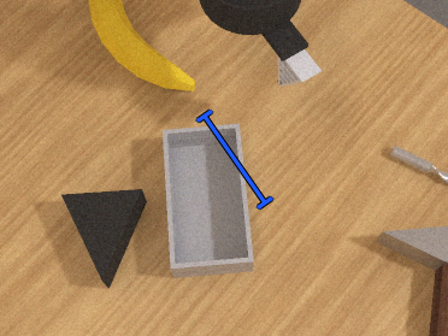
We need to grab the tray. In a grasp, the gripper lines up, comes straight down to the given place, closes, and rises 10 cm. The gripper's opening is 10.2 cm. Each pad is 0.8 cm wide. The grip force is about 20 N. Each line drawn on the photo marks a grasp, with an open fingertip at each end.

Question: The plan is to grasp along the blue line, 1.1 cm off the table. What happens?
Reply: It slips out as the fingers close.
